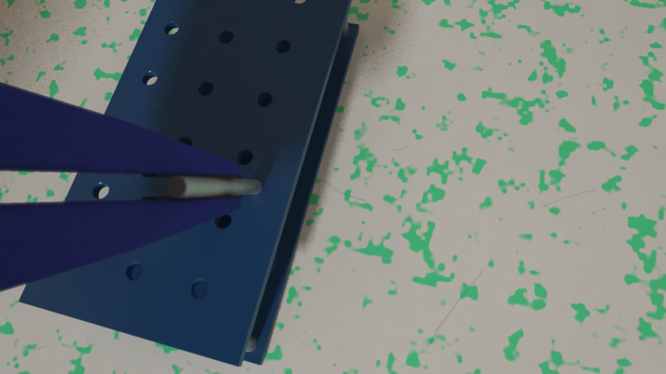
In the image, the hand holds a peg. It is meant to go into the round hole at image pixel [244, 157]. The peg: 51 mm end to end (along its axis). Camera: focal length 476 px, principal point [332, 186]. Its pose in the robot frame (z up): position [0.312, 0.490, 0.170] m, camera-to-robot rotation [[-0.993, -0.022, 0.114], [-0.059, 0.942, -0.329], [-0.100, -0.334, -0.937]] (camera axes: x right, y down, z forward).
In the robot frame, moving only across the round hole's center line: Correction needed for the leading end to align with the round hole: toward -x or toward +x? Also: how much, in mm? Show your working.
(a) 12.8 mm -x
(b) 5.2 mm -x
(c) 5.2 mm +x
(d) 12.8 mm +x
Move to the right ≈ -4.5 mm, along [-1.00, -0.06, 0.00]
Move toward the bottom of the picture ≈ -11.0 mm, along [-0.06, 1.00, 0.00]
x: -4.5 × -1.0 + -11.0 × -0.06 = 5.2 mm
=> c
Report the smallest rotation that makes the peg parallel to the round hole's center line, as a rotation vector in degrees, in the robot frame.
[20, -3, 0]
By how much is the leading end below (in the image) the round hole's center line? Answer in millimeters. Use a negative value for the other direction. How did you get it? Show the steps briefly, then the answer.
Leading end at [255, 186], round hole at [244, 157]
Gap along the axis ≈ 0.9 mm
Pushed straight in, it lands at [255, 187]
Its miss has a component of 31.4 px toward the bottom of the picture
Scale that way ≈ 2.86 px/mm
Offset = 31.4 / 2.86 = 11.0 mm
=> 11.0
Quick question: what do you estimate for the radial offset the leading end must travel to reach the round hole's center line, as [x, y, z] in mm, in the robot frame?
[5.1, -10.7, 0.0]
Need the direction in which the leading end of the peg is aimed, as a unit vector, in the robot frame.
[-0.06, -0.33, -0.94]
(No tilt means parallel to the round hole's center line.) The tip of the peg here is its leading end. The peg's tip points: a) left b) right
b
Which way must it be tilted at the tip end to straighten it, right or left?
left
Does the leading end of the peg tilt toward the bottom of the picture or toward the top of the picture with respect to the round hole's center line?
up
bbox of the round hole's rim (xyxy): [236, 149, 252, 164]
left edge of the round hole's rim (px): [236, 157]
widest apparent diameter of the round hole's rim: 17 px
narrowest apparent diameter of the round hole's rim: 15 px
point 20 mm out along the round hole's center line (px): [225, 130]
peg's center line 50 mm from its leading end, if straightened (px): [198, 111]
